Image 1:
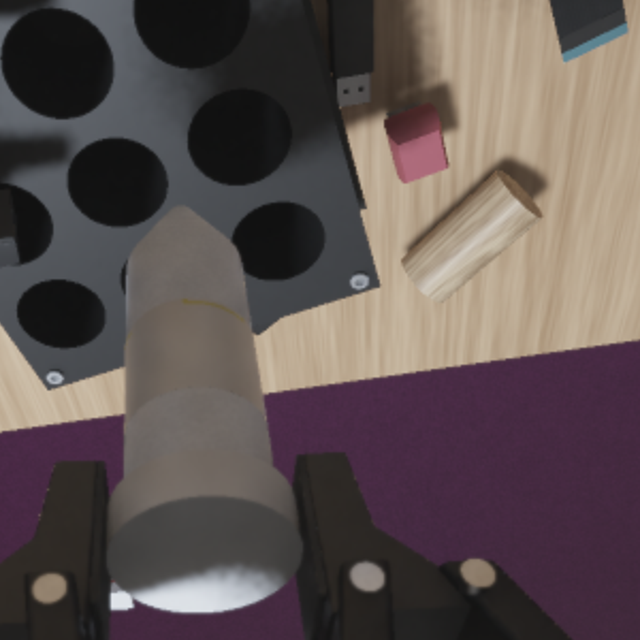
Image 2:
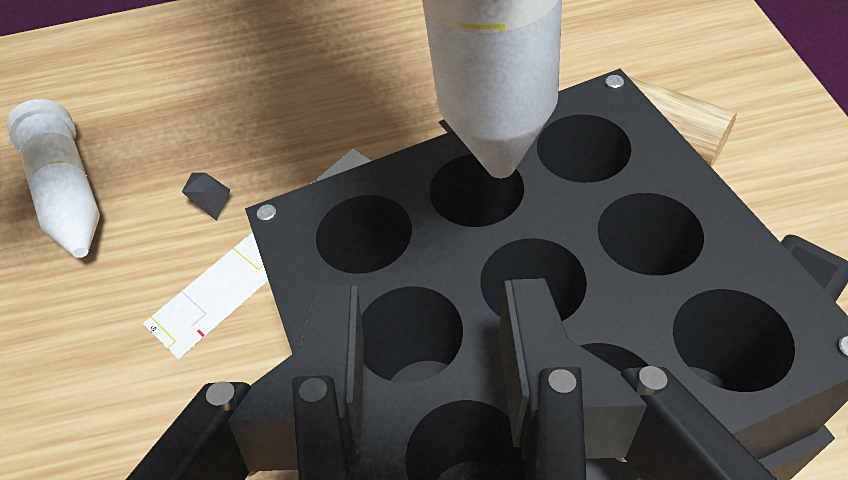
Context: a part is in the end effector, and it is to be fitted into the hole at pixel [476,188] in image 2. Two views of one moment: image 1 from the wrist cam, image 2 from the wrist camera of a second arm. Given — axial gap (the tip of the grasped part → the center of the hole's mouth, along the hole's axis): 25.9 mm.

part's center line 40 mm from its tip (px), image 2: [493, 27]
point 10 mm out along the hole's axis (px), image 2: [474, 165]
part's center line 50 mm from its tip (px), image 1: [190, 355]

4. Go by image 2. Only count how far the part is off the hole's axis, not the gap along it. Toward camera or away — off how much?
16 mm toward the camera.

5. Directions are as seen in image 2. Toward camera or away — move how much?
16 mm away from the camera.
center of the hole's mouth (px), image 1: [239, 139]
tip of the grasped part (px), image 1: [180, 217]

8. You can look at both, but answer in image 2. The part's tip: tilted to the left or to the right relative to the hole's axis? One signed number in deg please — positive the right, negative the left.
+1

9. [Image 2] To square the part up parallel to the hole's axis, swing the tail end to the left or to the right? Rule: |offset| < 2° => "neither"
neither
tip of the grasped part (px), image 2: [501, 168]
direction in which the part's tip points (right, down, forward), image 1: [-0.05, -0.70, 0.72]
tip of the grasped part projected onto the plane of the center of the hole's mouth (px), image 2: [502, 232]
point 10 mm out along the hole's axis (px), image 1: [242, 159]
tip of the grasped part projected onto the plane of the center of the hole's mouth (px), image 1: [177, 161]

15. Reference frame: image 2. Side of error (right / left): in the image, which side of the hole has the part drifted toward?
Right

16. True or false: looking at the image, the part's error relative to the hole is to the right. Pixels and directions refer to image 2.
True
